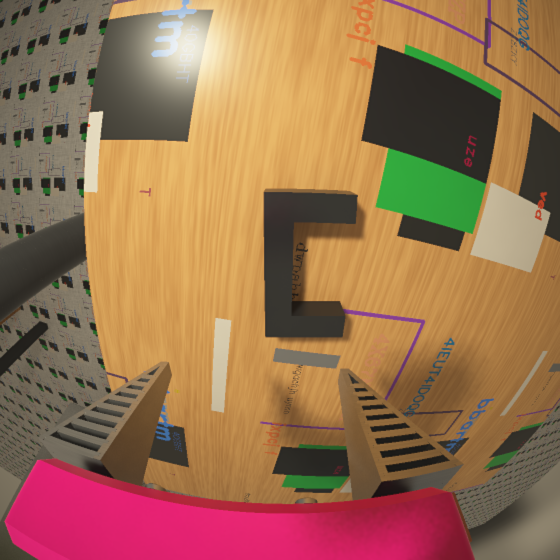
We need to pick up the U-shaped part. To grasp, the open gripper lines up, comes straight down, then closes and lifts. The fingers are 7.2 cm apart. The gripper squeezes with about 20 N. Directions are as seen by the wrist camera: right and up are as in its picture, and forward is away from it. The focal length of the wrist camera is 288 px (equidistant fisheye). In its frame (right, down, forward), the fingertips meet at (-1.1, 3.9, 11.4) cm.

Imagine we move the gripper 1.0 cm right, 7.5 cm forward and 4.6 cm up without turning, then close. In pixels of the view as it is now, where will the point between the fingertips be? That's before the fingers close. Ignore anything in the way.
(278, 269)

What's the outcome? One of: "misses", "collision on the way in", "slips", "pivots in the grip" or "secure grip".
secure grip
